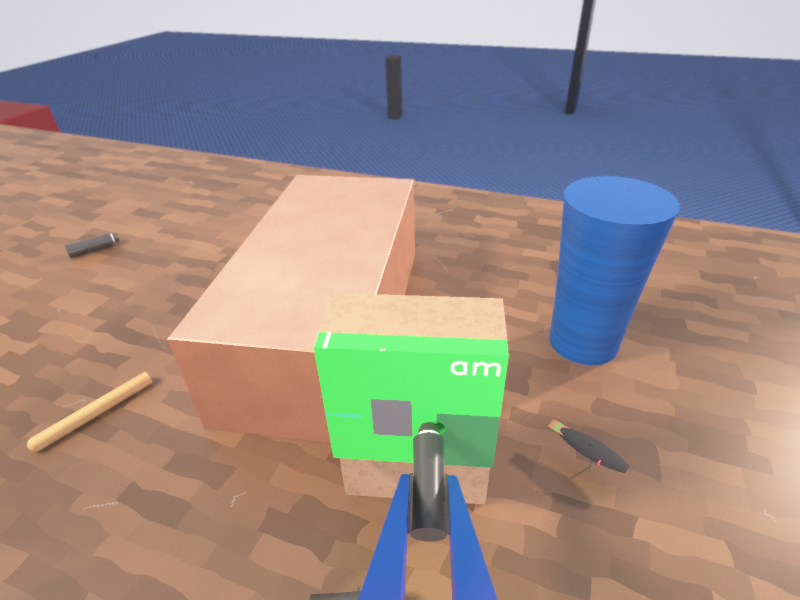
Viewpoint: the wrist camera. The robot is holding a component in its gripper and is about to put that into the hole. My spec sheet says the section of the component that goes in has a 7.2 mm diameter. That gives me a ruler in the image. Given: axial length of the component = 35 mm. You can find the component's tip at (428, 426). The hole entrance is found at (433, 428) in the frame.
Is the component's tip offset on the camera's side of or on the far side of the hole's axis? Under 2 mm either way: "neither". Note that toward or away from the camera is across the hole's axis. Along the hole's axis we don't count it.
neither
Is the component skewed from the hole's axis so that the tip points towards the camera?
Yes
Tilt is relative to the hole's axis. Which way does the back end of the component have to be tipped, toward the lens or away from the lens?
Toward the lens
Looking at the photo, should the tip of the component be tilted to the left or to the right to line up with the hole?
To the right.
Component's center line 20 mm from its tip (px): (428, 484)
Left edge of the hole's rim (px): (422, 427)
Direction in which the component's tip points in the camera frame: [0.04, -0.71, 0.70]
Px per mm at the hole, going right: 3.0
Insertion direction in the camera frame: [0.09, -0.60, 0.79]
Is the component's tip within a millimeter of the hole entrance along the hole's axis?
Yes
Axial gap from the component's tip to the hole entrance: 0.6 mm
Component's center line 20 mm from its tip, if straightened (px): (425, 479)
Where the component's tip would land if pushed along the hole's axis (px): (429, 425)
